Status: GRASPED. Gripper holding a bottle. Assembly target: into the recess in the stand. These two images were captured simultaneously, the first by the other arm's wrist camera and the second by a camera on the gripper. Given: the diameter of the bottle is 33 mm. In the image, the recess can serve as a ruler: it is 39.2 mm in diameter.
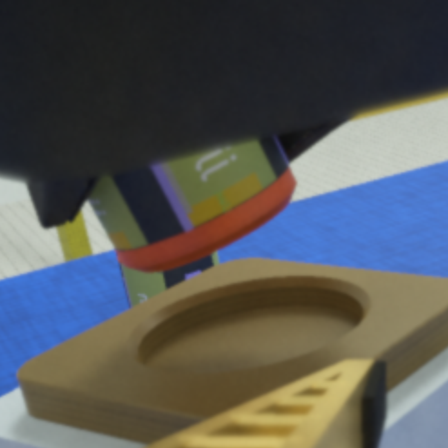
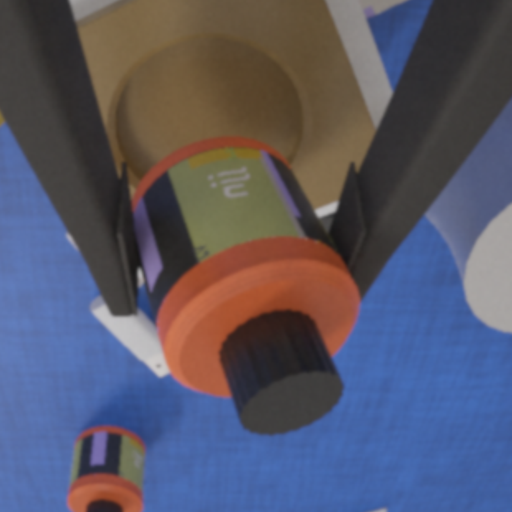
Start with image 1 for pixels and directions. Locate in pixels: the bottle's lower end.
(216, 231)
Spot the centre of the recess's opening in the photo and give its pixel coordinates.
(250, 319)
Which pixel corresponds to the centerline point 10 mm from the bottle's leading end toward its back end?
(189, 179)
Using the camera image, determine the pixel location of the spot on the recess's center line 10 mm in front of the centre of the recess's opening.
(239, 265)
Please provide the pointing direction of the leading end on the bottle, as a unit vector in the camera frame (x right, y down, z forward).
[0.38, 0.85, 0.36]
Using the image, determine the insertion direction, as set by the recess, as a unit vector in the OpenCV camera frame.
[0.12, 0.91, 0.39]
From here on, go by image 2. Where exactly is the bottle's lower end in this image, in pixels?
(211, 201)
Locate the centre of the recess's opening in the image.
(209, 130)
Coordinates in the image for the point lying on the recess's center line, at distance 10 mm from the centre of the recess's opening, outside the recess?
(211, 153)
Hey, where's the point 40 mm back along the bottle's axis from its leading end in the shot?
(277, 365)
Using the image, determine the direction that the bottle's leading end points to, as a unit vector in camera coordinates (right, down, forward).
[-0.26, -0.69, 0.67]
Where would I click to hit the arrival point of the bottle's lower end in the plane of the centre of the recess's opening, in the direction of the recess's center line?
(209, 165)
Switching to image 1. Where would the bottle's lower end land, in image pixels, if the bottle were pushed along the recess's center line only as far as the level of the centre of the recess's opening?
(232, 308)
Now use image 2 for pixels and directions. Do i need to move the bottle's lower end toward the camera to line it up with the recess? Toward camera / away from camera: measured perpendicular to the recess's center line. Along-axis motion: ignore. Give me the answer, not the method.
Yes
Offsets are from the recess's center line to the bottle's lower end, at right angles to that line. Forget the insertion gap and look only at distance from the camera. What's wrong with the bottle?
Too far from the camera.
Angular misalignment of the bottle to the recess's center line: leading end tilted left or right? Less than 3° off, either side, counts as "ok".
Left
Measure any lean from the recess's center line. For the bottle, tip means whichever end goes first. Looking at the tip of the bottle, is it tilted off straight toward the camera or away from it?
Toward
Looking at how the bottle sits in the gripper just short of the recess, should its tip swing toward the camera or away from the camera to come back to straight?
Its tip should swing 9° away from the camera.
